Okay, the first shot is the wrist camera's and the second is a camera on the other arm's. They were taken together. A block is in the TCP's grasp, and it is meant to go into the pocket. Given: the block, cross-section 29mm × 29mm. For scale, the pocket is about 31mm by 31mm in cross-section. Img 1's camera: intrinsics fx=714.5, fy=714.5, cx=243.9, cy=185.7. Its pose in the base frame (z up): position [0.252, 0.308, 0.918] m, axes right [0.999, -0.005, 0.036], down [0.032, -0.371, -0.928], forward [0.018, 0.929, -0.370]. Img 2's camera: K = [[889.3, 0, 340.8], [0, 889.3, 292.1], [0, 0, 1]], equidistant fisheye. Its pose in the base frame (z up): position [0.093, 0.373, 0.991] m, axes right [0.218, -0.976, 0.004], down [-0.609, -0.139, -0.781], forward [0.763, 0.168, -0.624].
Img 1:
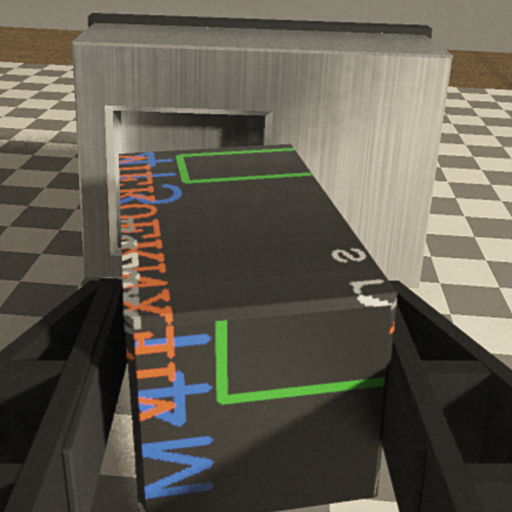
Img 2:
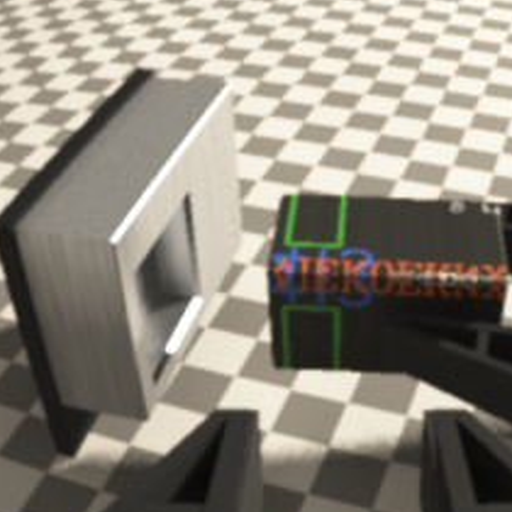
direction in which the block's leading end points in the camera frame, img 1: [-0.17, -0.38, 0.91]
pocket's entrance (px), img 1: (188, 186)
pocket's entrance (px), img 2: (171, 287)
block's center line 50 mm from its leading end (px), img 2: (491, 288)
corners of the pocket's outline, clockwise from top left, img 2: (187, 197), (199, 298), (155, 379), (136, 274)
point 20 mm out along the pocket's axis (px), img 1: (180, 226)
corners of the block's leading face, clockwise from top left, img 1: (124, 156), (284, 147), (281, 285), (133, 298)

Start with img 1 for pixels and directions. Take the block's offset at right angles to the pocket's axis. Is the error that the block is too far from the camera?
No

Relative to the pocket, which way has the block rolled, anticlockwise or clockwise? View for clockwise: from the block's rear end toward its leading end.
anticlockwise

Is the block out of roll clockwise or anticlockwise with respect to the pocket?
anticlockwise
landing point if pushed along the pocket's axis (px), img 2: (177, 266)
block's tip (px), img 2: (275, 280)
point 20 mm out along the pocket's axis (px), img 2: (251, 300)
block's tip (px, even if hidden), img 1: (207, 224)
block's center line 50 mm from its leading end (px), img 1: (262, 414)

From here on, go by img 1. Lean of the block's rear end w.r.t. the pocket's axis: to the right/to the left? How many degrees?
right, 10 degrees

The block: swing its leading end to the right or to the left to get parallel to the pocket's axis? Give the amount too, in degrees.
right, 10 degrees
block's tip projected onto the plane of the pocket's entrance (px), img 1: (212, 175)

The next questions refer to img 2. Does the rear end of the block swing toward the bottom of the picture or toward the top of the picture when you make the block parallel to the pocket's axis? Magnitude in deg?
down, 6 degrees

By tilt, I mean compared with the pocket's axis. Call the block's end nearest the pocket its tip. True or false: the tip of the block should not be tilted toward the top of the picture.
False
